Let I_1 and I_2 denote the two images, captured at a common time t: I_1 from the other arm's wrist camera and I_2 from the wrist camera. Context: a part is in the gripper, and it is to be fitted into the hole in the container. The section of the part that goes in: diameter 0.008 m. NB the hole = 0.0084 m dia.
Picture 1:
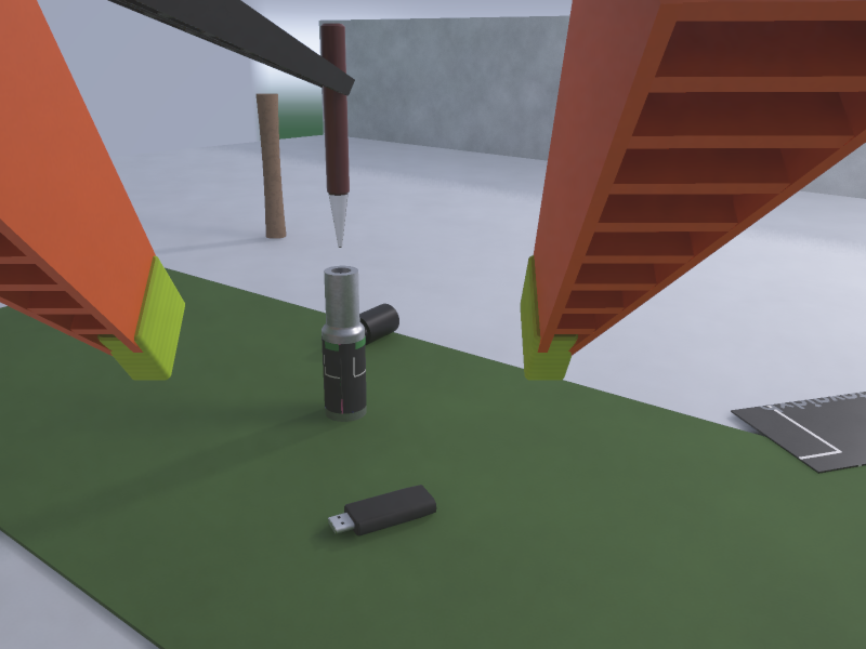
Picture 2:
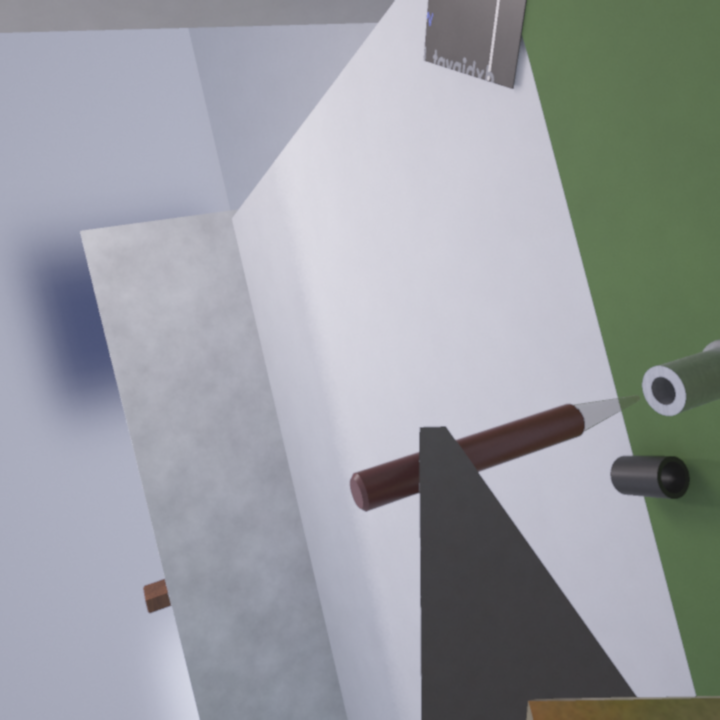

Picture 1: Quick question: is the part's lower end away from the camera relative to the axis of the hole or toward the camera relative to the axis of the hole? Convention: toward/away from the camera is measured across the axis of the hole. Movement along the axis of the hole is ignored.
Toward
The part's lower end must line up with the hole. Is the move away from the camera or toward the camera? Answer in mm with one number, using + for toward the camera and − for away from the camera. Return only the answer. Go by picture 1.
-1
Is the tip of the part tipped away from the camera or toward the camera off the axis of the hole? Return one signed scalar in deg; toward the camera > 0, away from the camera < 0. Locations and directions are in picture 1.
1
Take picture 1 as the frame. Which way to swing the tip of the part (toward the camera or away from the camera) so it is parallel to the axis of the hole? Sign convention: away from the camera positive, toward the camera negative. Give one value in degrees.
1
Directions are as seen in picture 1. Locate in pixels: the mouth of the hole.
(341, 270)
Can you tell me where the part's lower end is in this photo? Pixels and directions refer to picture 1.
(340, 247)
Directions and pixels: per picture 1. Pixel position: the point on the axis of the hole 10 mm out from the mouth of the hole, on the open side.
(340, 247)
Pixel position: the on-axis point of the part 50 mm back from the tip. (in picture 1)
(335, 123)
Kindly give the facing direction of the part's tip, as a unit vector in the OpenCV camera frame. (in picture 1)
[-0.01, 0.94, 0.34]
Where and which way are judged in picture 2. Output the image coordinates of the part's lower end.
(637, 398)
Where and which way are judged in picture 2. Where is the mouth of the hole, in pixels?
(663, 390)
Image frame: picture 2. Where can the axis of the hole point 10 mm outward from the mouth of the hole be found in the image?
(637, 399)
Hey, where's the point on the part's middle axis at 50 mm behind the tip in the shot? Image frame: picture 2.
(487, 448)
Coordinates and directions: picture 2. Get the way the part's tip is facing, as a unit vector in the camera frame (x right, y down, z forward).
[0.90, -0.23, 0.36]
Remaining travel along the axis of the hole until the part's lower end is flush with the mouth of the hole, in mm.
10 mm
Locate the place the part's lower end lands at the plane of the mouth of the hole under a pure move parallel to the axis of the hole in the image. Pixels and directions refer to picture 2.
(664, 389)
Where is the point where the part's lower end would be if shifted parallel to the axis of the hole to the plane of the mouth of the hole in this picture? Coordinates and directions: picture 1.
(341, 271)
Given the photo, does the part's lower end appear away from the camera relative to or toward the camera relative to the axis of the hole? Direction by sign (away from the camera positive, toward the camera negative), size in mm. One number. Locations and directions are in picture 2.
-1
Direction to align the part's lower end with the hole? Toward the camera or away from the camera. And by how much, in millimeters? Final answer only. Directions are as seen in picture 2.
Away, 1 mm
